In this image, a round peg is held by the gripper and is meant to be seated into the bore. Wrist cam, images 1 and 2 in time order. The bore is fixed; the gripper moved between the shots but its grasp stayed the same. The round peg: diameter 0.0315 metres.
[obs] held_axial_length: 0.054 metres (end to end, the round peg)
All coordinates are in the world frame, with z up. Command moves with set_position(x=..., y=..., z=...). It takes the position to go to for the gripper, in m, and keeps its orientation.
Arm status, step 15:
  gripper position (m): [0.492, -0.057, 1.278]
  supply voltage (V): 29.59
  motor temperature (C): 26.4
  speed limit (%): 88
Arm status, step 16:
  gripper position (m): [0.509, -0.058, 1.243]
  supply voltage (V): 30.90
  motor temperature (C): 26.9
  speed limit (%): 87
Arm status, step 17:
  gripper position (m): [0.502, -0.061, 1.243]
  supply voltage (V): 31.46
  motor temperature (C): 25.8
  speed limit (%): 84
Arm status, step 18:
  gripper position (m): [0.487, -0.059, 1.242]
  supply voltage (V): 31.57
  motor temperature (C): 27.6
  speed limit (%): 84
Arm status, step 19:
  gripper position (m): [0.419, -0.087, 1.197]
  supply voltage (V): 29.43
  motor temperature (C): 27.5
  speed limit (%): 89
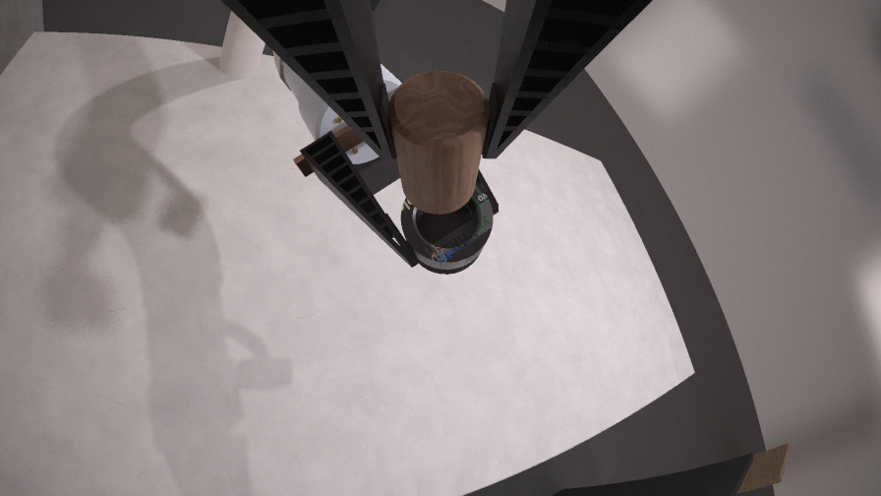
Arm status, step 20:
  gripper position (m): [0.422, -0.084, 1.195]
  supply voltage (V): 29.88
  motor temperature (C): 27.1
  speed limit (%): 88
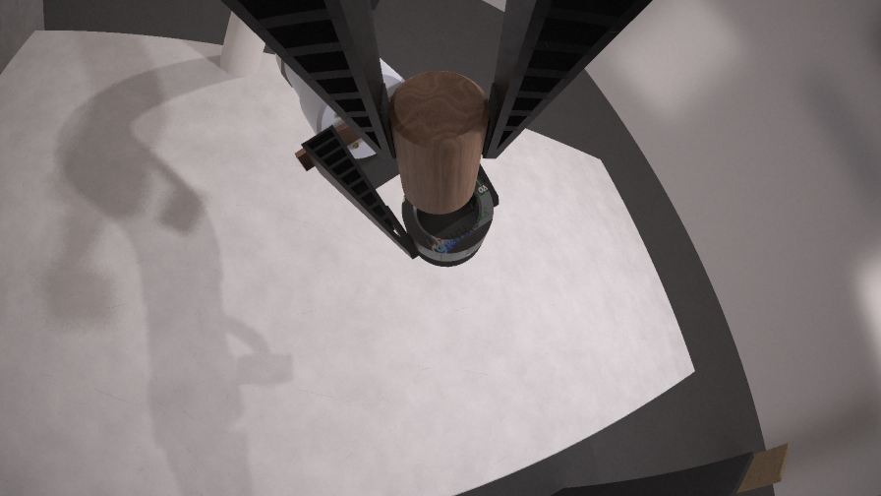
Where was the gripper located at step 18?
[0.487, -0.059, 1.242]
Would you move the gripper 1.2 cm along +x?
set_position(x=0.434, y=-0.084, z=1.195)
